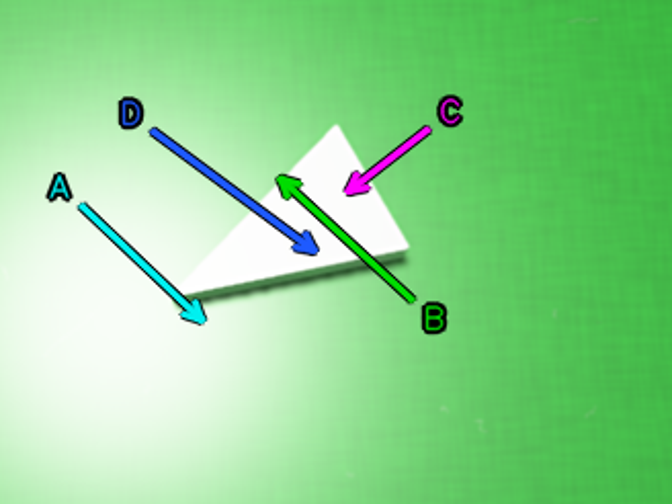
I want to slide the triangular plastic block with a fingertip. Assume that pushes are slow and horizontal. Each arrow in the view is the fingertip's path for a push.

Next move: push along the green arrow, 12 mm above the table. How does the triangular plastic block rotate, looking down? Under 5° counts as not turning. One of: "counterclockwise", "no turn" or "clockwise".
counterclockwise
